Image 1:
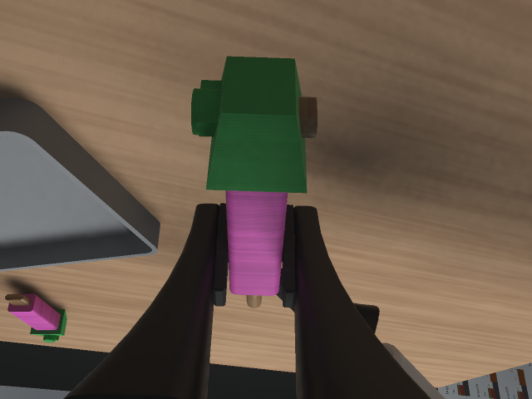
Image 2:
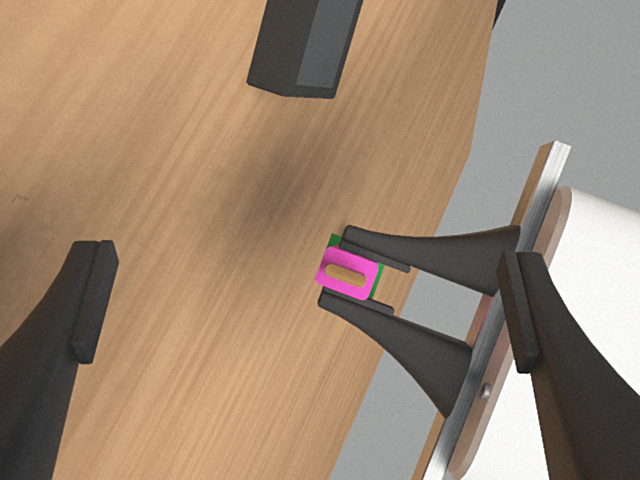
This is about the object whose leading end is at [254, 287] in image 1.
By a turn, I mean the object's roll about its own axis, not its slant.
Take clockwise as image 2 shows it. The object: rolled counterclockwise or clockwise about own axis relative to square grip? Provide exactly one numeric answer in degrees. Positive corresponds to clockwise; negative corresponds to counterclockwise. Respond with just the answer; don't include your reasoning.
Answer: -1
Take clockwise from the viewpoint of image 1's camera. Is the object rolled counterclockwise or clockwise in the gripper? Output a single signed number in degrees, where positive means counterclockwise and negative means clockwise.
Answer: -1
